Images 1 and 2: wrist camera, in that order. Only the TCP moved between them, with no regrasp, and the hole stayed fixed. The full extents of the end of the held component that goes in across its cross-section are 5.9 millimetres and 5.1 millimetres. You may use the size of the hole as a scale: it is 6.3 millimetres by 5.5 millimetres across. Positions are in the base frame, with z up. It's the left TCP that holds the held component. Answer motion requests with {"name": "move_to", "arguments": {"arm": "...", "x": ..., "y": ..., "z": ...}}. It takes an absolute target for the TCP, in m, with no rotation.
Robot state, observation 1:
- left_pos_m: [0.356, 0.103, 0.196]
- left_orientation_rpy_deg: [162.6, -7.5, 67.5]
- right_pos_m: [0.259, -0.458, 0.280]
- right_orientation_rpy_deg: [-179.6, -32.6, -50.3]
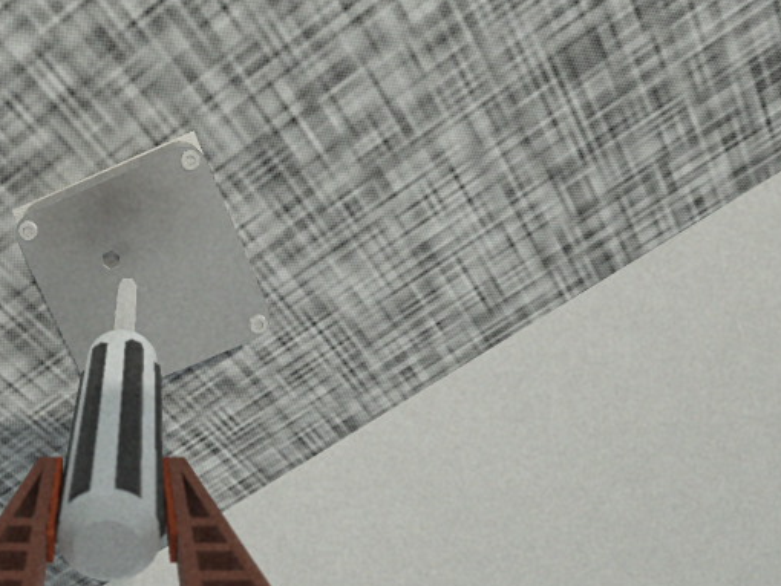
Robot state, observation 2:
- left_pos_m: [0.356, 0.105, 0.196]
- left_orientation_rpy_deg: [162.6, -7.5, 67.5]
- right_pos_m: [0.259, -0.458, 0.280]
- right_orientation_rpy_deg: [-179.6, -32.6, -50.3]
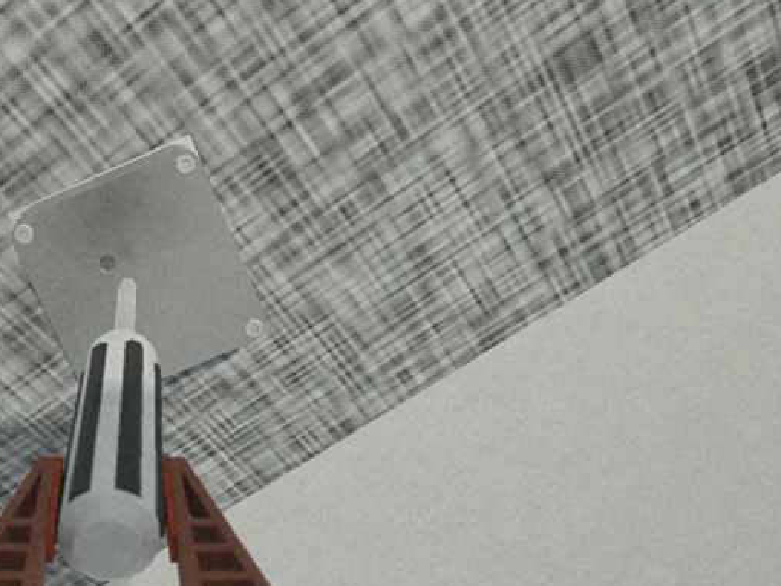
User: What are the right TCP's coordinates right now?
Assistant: [0.259, -0.458, 0.280]
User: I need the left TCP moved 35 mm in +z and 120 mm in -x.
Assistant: {"name": "move_to", "arguments": {"arm": "left", "x": 0.236, "y": 0.105, "z": 0.231}}
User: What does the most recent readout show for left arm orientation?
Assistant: [162.6, -7.5, 67.5]
